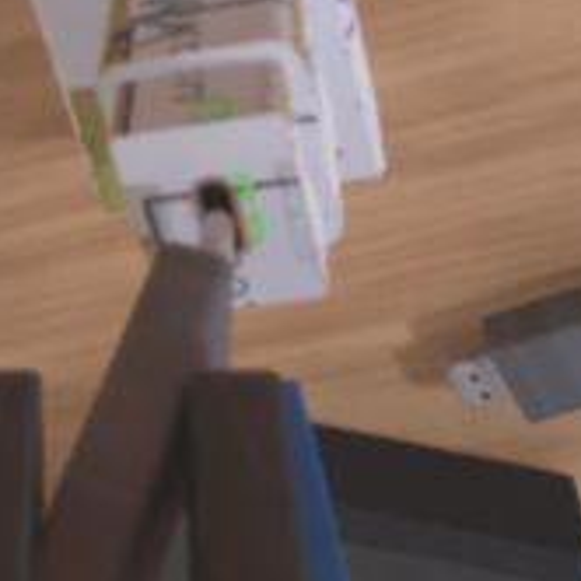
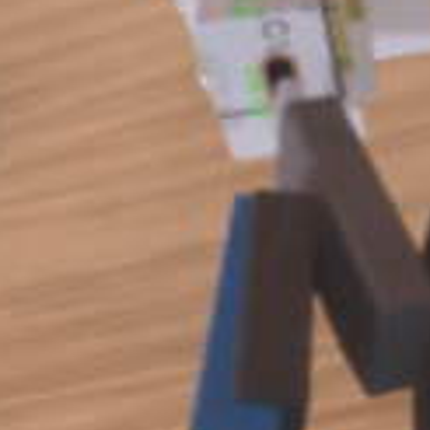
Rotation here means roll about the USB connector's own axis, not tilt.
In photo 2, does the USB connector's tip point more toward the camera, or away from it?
away
